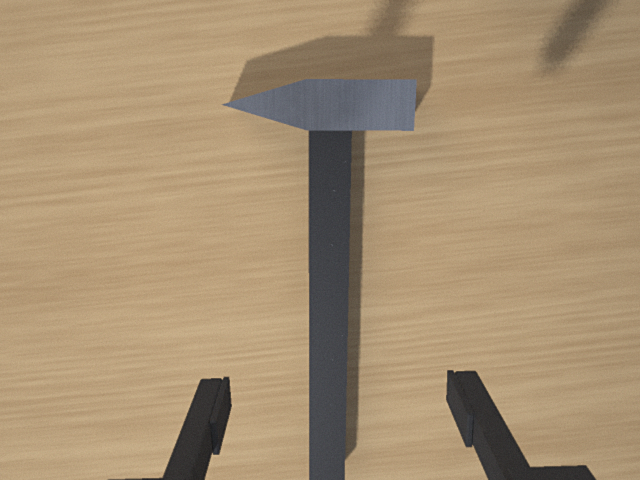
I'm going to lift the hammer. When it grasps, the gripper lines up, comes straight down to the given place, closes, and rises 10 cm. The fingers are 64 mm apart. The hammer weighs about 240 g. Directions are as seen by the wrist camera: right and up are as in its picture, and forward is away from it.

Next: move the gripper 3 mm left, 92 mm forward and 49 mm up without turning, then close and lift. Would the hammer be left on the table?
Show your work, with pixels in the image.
Open fingertips: [256, 230] and [394, 226]
Their height above the table: 6 mm
Way in: clear.
The fingers overlap it by 9 mm from their tips.
Width at the pads: 18 mm
Once gripped, the pads press on it head-on.
Weight: about 240 g
Center of mass: [335, 135], 43 mm horizontally from the middle of where it's gripped
The pads can hold that.
Answer: No.

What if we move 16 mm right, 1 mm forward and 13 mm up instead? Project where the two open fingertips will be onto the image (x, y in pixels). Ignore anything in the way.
[284, 345] and [499, 339]

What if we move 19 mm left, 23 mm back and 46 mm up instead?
[140, 235] and [391, 228]

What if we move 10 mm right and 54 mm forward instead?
[277, 353] and [439, 348]

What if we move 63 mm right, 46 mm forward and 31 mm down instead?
[415, 438] and [583, 433]
